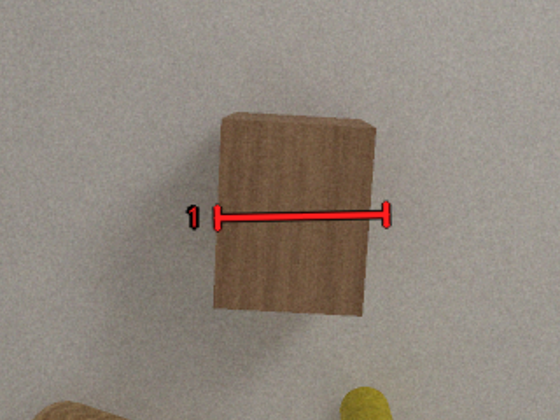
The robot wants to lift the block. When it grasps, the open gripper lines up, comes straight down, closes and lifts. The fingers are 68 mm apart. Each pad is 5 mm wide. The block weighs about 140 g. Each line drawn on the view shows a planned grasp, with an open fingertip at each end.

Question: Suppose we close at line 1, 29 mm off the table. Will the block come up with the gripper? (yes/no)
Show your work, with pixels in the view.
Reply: Open fingertips: (217, 218) and (386, 214)
Way in: clear.
The fingers overlap it by 33 mm from their tips.
Width at the pads: 54 mm
Once gripped, the pads press on it head-on.
Weight: about 140 g
Center of mass: (293, 204), 6 mm horizontally from the middle of where it's gripped
The pads can hold that.
Answer: yes
